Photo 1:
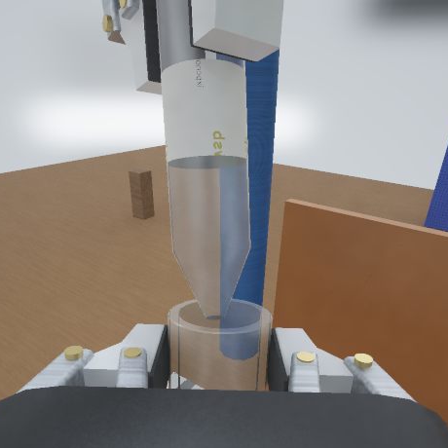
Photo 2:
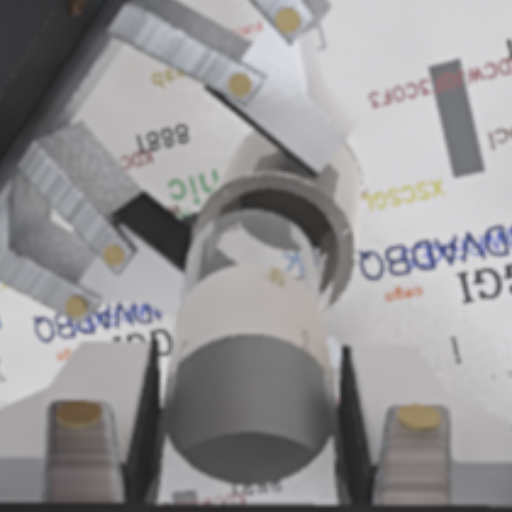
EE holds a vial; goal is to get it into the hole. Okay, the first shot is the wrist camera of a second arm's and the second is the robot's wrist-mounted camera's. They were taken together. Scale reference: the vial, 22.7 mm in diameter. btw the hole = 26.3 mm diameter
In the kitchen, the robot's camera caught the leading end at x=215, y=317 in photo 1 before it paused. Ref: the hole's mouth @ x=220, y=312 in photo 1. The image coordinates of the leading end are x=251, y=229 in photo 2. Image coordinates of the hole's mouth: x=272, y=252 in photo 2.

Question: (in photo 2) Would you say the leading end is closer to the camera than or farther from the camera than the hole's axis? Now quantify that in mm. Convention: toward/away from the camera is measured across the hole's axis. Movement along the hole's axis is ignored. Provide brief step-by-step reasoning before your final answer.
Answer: Photo 2: leading end at x=251, y=229, hole at x=272, y=252
Photo 1: leading end at x=215, y=317, hole at x=220, y=312
Let g be the gap along the axis, d the offset away from photo 2's camera, and s the offset to the right in photo 2
s ≈ -5.3 mm
In photo 2 it looks -2.9 mm out along the axis: 0.38 g + 0.92 d + 0.03 s = -2.9
In photo 1 it looks -1.5 mm out along the axis: 0.94 g + 0.1 d + 0.32 s = -1.5
Solving: g = 0.5 mm, d = -3.2 mm
Answer: 3.2 mm closer
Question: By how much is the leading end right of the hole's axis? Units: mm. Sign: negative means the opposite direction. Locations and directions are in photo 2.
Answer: -5.3
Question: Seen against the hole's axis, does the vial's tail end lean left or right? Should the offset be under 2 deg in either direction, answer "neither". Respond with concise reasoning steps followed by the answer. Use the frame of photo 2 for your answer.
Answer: Leading end at x=251, y=229
50 mm back along its center line: x=250, y=350
If it were straight, that would be at x=202, y=346
The difference has a component of 46.0 px right
At about 6.85 px/mm, that's 46.0 / 6.85 = 6.7 mm
Its tail end leans asin(6.7 / 50) = 8° that way, so its leading end points left
Answer: Right
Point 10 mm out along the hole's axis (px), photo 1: x=221, y=282
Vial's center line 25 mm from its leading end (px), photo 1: x=210, y=233
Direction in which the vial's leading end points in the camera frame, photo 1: [0.04, 0.98, 0.17]
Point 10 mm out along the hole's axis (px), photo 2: x=265, y=271
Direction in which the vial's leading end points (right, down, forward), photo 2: [-0.03, -0.37, 0.93]
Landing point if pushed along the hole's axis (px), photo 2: x=252, y=228
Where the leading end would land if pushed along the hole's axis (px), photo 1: x=214, y=319
